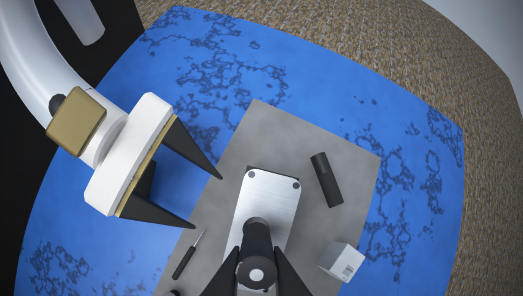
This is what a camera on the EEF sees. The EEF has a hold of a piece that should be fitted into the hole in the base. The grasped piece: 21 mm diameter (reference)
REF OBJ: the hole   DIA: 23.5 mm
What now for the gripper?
It's lined up and straight, so slide it straight in.

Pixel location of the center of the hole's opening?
(256, 229)

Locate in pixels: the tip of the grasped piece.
(256, 234)

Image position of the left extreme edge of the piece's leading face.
(243, 234)

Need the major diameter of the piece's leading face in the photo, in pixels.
26 px

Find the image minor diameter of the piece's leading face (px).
24 px

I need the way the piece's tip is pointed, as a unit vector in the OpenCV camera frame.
[-0.02, 0.10, 1.00]

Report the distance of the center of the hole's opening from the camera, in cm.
18.8 cm

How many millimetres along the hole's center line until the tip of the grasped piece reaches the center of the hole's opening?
Hard to tell at this size: roughly 3 to 23 mm. A closer look would settle it.

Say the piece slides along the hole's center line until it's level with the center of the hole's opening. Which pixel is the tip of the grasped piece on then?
(256, 230)
